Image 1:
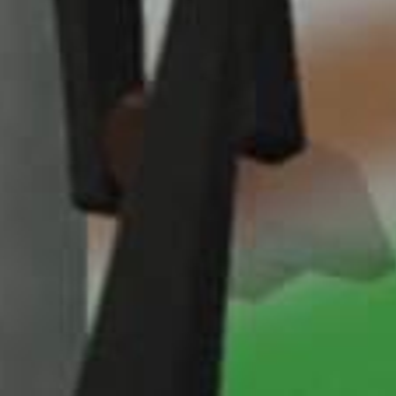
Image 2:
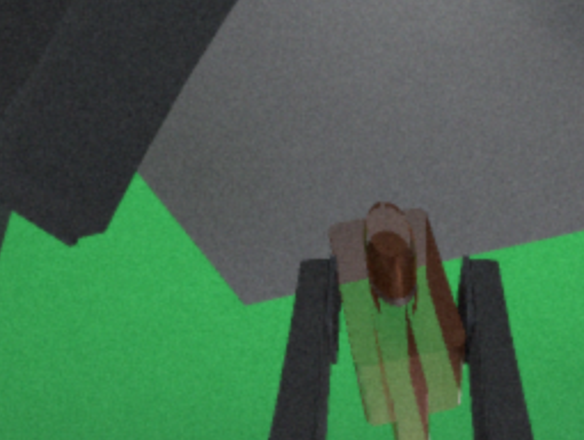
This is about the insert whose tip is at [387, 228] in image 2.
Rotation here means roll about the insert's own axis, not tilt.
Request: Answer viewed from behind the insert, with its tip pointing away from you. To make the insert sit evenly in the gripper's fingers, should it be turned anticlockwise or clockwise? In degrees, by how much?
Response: 11.9° anticlockwise

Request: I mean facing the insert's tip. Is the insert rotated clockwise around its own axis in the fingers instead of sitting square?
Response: no

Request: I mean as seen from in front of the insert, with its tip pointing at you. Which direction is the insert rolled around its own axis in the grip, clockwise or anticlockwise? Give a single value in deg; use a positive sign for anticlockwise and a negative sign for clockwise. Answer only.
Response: 11.9
